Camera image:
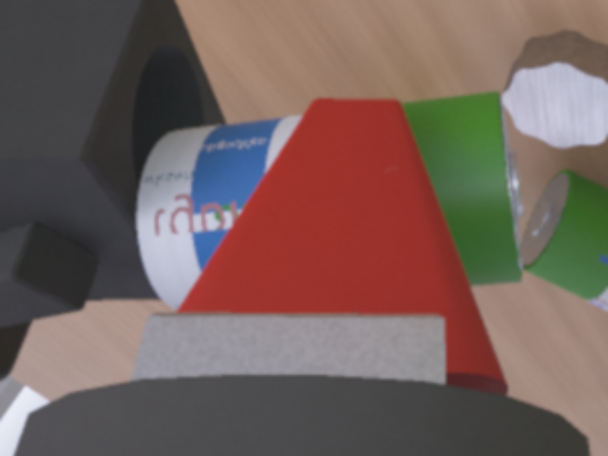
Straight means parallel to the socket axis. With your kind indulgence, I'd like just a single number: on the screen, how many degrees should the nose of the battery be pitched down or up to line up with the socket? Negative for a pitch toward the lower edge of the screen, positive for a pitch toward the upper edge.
+5.0°
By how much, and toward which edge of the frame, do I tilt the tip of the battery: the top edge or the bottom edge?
5.0° toward the top edge
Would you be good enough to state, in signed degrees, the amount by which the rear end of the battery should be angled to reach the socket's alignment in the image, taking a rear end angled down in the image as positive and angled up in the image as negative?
+5.0°
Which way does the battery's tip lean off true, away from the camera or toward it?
Away
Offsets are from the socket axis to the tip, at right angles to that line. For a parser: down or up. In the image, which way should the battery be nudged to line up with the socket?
up
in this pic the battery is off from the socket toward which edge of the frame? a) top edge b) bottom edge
b
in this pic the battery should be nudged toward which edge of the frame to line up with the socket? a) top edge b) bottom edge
a
